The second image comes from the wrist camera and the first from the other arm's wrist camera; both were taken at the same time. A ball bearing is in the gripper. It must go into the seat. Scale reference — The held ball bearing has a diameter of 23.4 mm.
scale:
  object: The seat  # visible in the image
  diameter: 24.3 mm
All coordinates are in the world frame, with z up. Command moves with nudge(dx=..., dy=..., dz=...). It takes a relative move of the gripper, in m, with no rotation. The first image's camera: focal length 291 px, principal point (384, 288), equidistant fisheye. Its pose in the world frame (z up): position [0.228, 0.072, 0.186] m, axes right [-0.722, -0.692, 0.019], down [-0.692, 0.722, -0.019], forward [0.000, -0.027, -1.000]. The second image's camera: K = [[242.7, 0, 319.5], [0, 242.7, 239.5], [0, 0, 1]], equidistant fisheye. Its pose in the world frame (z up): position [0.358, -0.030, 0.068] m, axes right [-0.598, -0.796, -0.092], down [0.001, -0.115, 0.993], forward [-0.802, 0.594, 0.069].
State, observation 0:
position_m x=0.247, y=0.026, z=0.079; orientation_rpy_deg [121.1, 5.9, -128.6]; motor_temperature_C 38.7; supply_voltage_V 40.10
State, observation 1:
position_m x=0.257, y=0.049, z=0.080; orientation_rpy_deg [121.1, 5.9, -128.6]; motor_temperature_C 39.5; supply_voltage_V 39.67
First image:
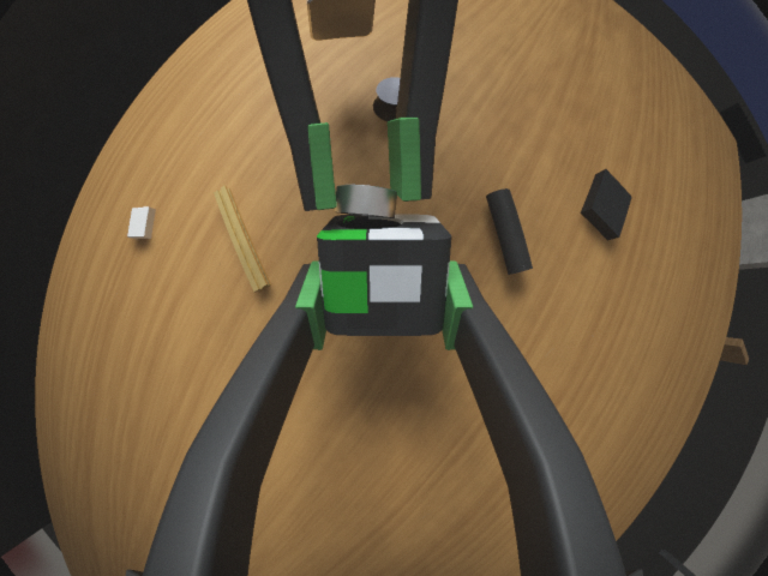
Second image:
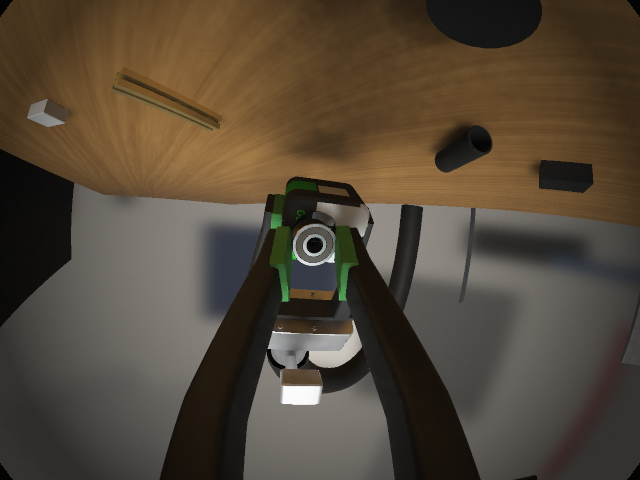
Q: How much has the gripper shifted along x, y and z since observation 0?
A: x=0.010, y=0.023, z=0.001
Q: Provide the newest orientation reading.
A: [121.1, 5.9, -128.6]
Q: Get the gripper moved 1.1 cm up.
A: nudge(dx=0.000, dy=0.000, dz=0.011)
